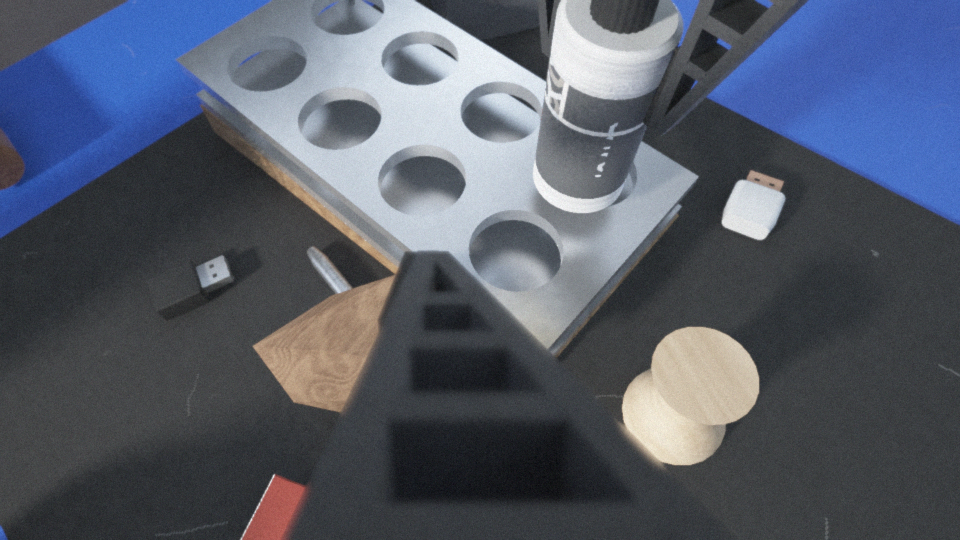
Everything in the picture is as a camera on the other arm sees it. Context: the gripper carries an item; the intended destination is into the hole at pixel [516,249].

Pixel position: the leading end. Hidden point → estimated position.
[577, 178]
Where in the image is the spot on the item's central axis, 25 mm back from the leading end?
[589, 131]
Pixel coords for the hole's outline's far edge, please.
[524, 210]
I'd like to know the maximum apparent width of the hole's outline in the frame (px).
95
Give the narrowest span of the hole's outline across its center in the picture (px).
81
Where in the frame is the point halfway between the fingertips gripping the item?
[607, 86]
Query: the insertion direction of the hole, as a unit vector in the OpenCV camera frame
[-0.01, 0.46, 0.89]
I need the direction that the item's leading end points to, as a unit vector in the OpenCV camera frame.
[-0.01, 0.46, 0.89]
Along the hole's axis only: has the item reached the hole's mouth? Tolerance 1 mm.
no
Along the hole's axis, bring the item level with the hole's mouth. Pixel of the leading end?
[573, 192]
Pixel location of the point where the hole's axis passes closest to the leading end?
[517, 237]
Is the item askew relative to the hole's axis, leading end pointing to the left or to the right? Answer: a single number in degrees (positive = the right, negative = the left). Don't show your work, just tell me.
0
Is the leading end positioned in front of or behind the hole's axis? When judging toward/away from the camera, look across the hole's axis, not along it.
behind
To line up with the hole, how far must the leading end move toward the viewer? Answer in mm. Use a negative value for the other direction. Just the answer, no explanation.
29.9
